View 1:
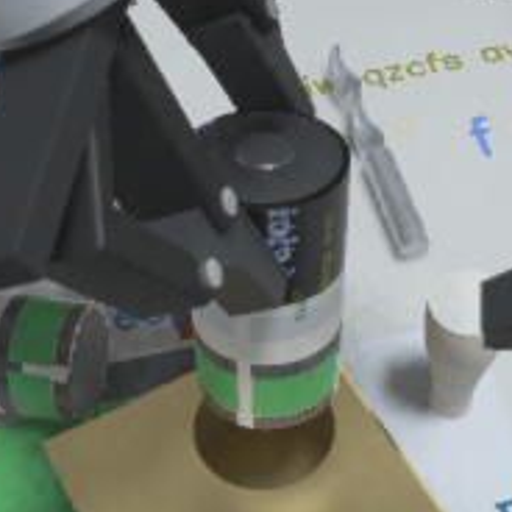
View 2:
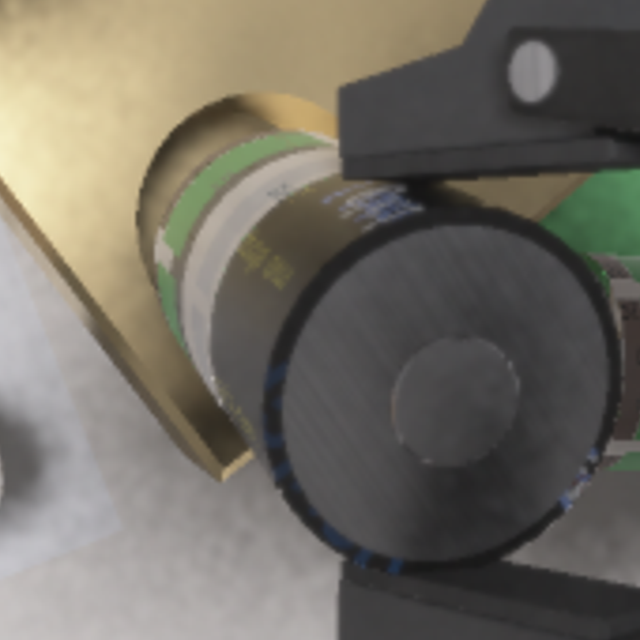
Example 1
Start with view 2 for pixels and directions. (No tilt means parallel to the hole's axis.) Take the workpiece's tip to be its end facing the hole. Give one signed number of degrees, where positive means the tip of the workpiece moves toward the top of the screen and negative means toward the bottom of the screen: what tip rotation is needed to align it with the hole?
-11
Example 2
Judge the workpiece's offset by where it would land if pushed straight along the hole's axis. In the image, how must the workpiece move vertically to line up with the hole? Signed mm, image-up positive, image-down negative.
+5 mm
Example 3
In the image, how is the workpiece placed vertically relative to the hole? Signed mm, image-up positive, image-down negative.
-5 mm
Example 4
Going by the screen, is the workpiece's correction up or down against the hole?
The correction is up on the screen.
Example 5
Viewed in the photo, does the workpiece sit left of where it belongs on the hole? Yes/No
Yes
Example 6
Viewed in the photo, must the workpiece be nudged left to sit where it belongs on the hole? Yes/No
No
